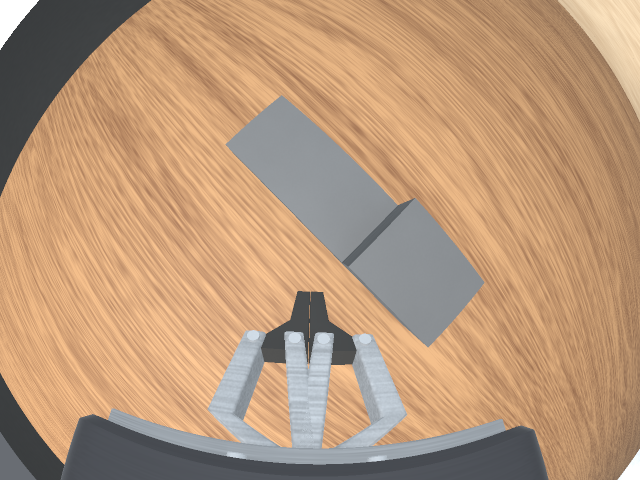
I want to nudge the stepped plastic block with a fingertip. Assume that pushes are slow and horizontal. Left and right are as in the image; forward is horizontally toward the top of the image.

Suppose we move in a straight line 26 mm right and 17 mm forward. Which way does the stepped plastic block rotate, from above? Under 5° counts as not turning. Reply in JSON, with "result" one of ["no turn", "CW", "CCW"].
{"result": "CCW"}
